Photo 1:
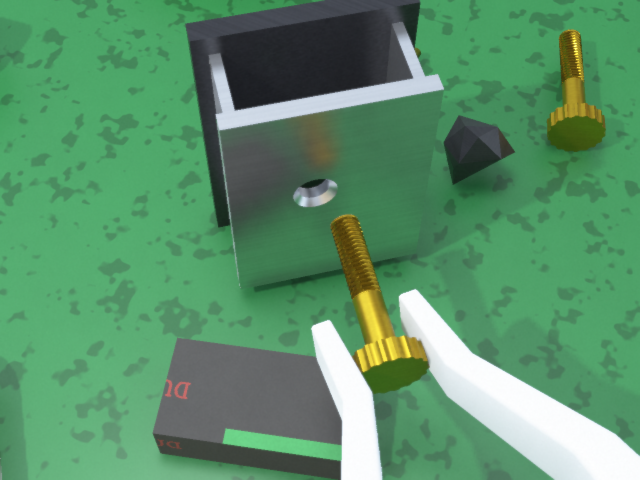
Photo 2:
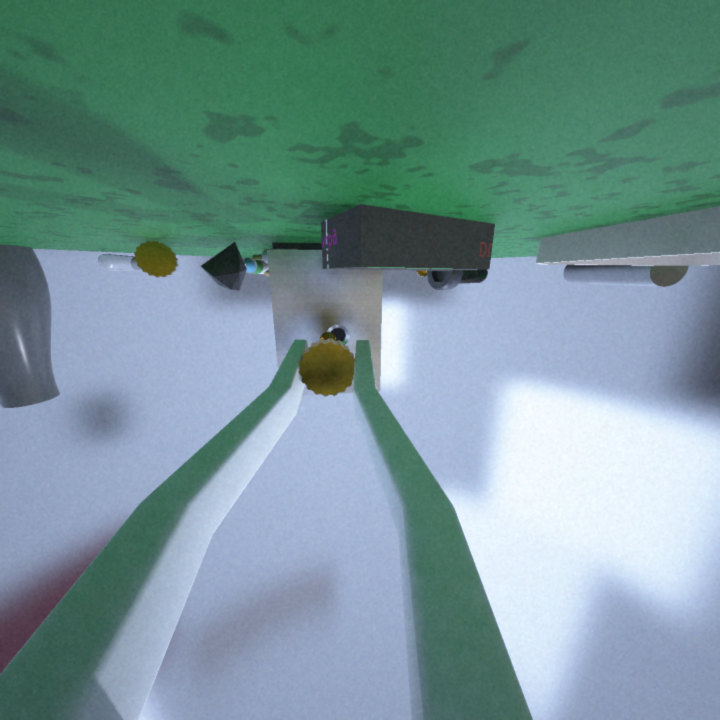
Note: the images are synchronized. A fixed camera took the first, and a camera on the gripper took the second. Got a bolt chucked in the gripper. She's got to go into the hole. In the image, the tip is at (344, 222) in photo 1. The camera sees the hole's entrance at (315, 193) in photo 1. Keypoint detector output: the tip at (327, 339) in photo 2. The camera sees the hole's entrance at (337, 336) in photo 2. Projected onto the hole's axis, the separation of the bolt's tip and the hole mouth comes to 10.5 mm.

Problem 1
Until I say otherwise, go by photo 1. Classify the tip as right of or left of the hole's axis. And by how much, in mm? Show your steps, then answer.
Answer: Tip at (344, 222), hole at (315, 193)
Gap along the axis ≈ 10.5 mm
Pushed straight in, it lands at (334, 191)
Its miss has a component of 18.5 px right
Scale that way ≈ 3.69 px/mm
Offset = 18.5 / 3.69 = 5.0 mm
Answer: Right, 5.0 mm
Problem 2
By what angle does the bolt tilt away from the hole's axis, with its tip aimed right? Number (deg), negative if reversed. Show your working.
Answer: Tip at (344, 222)
30 mm back along its center line: (374, 319)
If it were straight, that would be at (374, 319)
The difference has a component of 0.2 px left
At about 4.02 px/mm, that's 0.2 / 4.02 = 0.0 mm
Its back end leans asin(0.0 / 30) = 0° that way
Answer: 0
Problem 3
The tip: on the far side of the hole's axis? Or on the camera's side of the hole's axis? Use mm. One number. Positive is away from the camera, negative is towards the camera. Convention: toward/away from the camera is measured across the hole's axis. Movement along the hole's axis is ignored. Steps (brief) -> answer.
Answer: Photo 1: tip at (344, 222), hole at (315, 193)
Photo 2: tip at (327, 339), hole at (337, 336)
Let g be the gap along the axis, d the offset away from photo 1's camera, and s the offset to the right in photo 1
s ≈ 5.0 mm
In photo 1 it looks 9.6 mm out along the axis: 0.82 g + 0.57 d - 0.01 s = 9.6
In photo 2 it looks 0.7 mm out along the axis: 0.21 g - 0.98 d + 0.05 s = 0.7
Solving: g = 10.5 mm, d = 1.8 mm
Answer: 1.8
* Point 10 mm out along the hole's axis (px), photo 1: (324, 223)
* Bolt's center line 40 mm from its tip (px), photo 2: (328, 364)
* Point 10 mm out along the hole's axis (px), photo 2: (338, 340)
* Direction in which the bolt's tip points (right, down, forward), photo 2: [-0.14, -0.28, 0.95]
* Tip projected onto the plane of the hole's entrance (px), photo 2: (327, 334)
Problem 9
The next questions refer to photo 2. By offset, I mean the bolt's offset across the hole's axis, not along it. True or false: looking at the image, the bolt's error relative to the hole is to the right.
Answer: False
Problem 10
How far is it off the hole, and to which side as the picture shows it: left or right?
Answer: 5.3 mm to the left
